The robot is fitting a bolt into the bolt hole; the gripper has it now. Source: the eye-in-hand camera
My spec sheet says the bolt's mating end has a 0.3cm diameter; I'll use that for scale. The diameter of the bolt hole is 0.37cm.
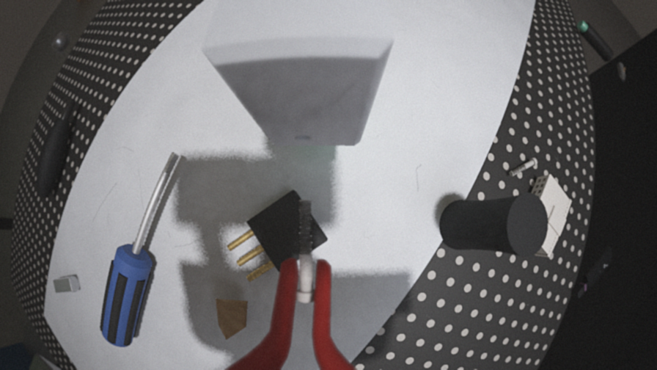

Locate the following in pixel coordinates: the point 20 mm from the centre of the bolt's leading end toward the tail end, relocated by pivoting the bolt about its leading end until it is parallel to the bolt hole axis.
x=304, y=288

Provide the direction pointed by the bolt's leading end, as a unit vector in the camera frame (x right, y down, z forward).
[-0.02, -0.98, 0.18]

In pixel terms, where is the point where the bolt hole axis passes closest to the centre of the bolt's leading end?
x=301, y=201

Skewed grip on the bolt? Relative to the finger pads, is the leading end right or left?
left

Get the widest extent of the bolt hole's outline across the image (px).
15 px

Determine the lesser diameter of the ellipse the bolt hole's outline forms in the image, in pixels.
5 px

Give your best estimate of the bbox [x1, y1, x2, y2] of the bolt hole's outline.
[295, 135, 310, 140]

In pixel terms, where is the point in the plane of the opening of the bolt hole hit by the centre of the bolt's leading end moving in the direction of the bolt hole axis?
x=307, y=134

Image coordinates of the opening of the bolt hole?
x=303, y=138

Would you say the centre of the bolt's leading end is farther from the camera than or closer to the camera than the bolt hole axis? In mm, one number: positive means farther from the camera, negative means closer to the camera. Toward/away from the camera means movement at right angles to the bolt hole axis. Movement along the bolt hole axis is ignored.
-2.7

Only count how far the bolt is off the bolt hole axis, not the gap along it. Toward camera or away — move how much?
2.7 mm away from the camera.

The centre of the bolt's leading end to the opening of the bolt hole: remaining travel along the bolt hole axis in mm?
15.5 mm

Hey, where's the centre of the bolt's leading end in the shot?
x=305, y=200

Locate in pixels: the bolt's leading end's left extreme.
x=298, y=200

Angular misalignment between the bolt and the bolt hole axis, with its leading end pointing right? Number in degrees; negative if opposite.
-1

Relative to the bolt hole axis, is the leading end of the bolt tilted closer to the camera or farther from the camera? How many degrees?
farther, 3°

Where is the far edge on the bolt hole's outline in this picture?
x=303, y=140

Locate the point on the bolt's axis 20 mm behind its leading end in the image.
x=306, y=289

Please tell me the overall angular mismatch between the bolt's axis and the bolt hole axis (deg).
3°
